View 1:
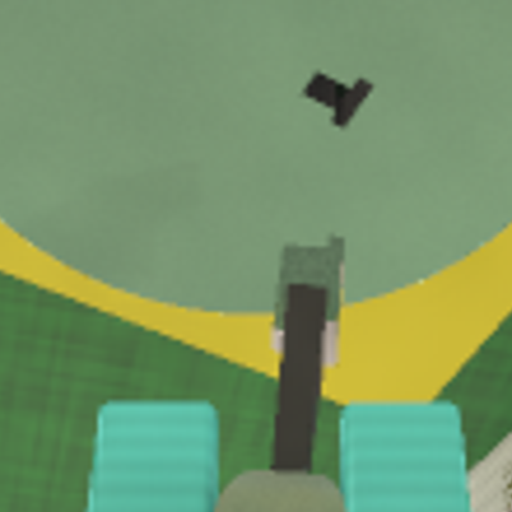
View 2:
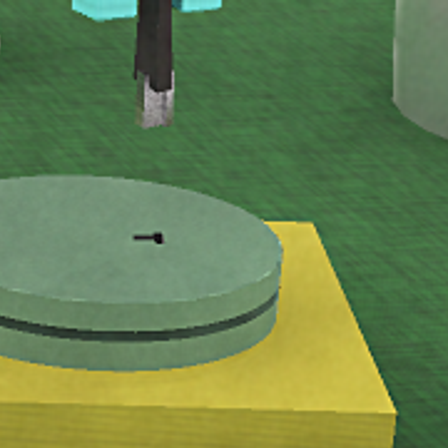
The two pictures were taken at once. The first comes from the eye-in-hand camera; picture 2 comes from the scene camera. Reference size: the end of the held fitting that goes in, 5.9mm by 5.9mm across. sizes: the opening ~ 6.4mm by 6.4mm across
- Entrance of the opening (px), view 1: (334, 95)
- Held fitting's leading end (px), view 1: (314, 256)
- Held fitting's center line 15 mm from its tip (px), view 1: (301, 371)
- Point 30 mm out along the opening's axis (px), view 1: (343, 275)
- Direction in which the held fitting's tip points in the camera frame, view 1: [0.09, -0.76, 0.64]
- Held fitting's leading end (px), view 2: (151, 123)
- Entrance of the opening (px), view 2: (148, 237)
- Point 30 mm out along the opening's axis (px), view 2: (158, 95)
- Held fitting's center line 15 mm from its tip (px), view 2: (153, 52)
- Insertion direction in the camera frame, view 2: [-0.07, 0.88, 0.47]
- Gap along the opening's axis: 25.0 mm
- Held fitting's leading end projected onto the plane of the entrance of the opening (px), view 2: (143, 242)
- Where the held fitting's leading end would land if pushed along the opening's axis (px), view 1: (310, 110)
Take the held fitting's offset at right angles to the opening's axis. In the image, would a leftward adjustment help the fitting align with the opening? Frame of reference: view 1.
No
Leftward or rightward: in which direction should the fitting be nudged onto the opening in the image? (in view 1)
Rightward
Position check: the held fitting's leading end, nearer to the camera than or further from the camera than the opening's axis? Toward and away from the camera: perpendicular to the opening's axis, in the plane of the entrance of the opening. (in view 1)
Further
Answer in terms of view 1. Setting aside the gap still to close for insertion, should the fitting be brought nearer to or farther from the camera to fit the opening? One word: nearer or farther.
nearer
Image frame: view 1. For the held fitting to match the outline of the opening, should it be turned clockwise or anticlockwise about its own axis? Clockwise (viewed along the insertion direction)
Clockwise
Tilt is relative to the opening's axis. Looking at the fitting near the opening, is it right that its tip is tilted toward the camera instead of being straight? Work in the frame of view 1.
Yes
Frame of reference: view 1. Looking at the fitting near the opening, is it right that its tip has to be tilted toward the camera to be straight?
No
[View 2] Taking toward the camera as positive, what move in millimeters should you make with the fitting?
-3.0 mm
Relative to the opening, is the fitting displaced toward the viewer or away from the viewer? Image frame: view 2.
Toward the viewer
